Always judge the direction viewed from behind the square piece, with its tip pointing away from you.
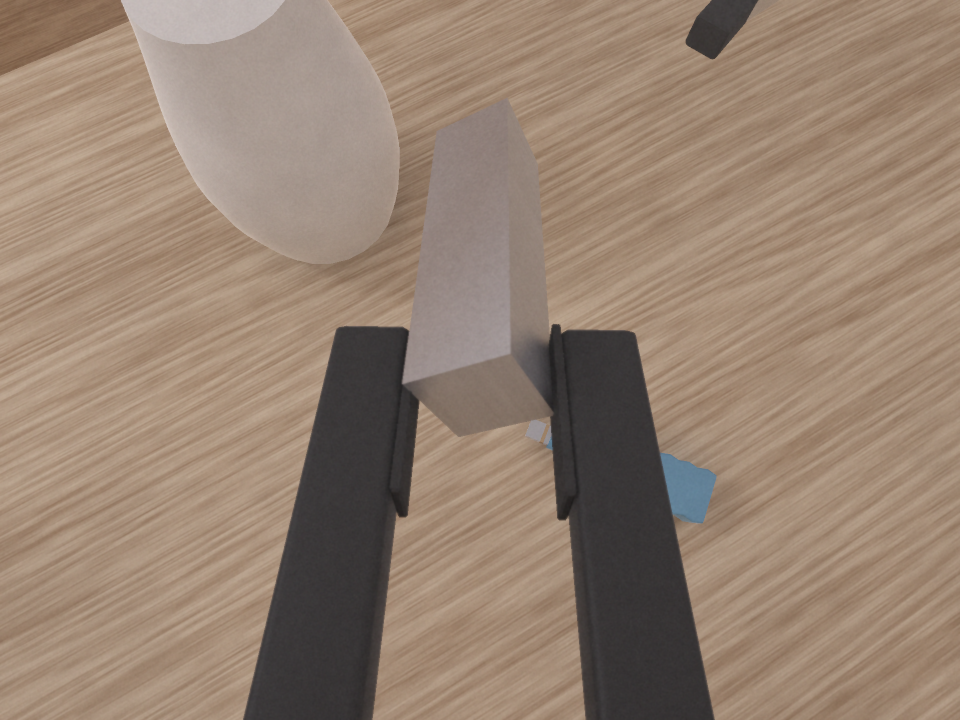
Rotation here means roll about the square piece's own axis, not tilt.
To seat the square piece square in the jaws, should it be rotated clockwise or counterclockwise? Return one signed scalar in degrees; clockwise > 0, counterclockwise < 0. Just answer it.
+27
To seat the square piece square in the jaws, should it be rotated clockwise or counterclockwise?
Clockwise
